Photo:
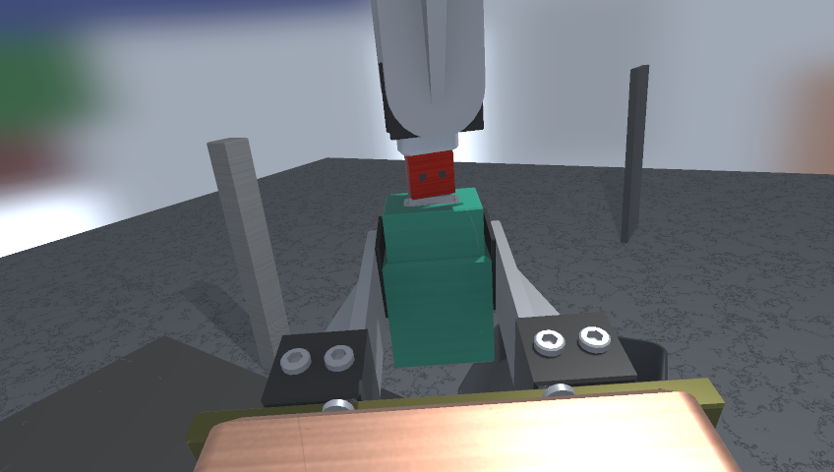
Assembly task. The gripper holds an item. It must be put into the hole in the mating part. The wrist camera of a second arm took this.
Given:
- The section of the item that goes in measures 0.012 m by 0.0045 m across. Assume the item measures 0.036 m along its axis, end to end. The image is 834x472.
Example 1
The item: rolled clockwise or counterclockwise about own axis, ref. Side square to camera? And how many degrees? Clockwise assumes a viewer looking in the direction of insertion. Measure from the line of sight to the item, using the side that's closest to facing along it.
counterclockwise, 15°
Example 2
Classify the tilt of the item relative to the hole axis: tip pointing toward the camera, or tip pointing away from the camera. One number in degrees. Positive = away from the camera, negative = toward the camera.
0
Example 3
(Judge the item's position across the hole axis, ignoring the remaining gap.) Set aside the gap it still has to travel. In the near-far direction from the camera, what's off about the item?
It's too far from the camera.
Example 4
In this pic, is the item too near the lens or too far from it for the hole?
Too far
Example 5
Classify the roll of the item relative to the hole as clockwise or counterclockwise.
counterclockwise
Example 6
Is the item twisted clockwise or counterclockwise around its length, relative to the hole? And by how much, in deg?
counterclockwise, 15°
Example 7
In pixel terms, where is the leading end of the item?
[431, 194]
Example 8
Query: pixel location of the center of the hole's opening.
[431, 200]
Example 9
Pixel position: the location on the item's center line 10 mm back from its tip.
[428, 157]
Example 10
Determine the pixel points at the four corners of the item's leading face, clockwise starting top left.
[407, 195], [450, 188], [455, 193], [412, 200]
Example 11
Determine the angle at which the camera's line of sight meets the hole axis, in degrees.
72°
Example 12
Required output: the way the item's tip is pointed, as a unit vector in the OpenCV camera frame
[0.09, 0.92, 0.39]
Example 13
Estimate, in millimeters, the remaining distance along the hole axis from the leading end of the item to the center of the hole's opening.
1.1 mm
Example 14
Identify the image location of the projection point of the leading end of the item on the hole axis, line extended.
[431, 196]
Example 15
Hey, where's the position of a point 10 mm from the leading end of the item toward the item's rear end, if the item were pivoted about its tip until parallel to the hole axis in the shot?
[428, 157]
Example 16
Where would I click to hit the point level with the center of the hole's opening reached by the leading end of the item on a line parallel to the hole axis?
[432, 198]
